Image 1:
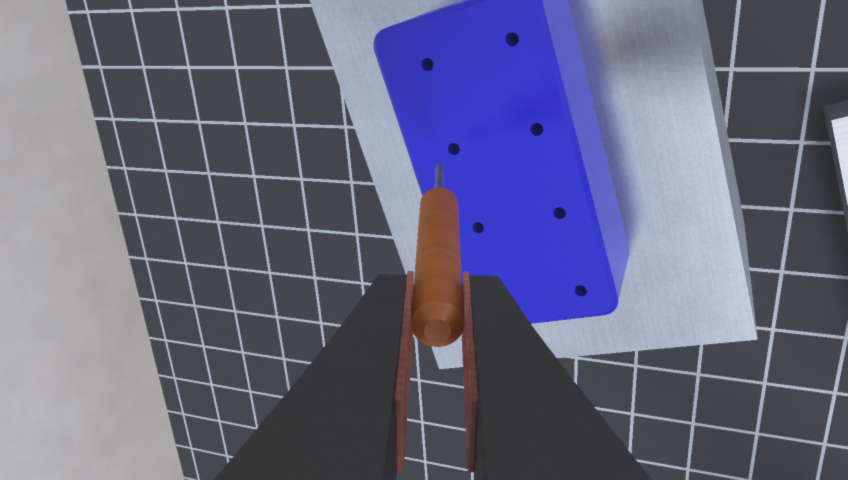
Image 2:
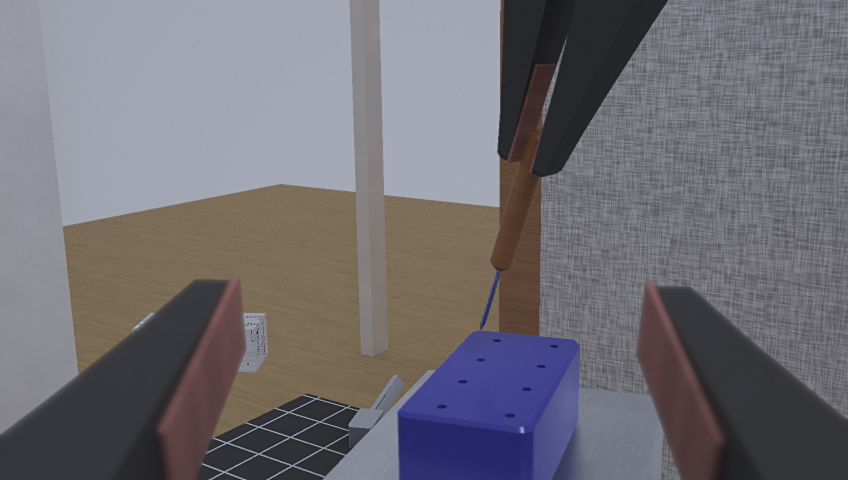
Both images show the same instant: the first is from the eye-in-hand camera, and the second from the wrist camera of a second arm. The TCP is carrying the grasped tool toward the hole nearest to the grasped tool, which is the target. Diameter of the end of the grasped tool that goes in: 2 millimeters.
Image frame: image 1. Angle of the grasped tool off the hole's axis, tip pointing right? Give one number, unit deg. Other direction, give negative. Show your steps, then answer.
Tip at (439, 163)
50 mm back along its center line: (438, 257)
If it were straight, that would be at (347, 251)
The difference has a component of 86.1 px right
At about 5.47 px/mm, that's 86.1 / 5.47 = 15.7 mm
Its tail end leans asin(15.7 / 50) = 18° that way, so its tip points left
Final answer: -18
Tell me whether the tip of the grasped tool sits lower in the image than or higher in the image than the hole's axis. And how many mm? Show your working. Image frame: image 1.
Tip at (439, 163), hole at (453, 149)
Gap along the axis ≈ 11.0 mm
Pushed straight in, it lands at (453, 149)
Its miss has a component of 0.7 px down in the image
Scale that way ≈ 3.91 px/mm
Offset = 0.7 / 3.91 = 0.2 mm
Final answer: 0.2 mm lower
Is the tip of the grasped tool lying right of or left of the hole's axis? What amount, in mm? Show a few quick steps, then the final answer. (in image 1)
Tip at (439, 163), hole at (453, 149)
Gap along the axis ≈ 11.0 mm
Pushed straight in, it lands at (453, 149)
Its miss has a component of 0.1 px right
Scale that way ≈ 3.9 px/mm
Offset = 0.1 / 3.9 = 0.0 mm
Final answer: 0.0 mm
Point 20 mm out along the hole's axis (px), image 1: (426, 174)
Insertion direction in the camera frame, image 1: [0.34, -0.40, 0.85]
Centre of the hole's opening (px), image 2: (480, 359)
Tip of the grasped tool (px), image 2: (480, 329)
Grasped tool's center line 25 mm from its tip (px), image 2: (500, 266)
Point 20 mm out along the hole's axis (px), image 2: (480, 304)
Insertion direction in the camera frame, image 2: [0.02, 0.98, 0.22]
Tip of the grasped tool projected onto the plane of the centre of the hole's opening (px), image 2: (480, 360)
